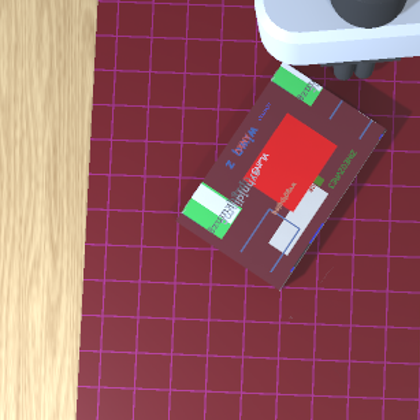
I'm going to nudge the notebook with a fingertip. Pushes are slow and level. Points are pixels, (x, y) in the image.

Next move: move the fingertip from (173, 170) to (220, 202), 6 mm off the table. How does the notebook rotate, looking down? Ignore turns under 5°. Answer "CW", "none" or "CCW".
CCW

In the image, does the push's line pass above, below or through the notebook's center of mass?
Below it

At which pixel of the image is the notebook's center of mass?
(281, 176)

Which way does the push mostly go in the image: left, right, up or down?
right
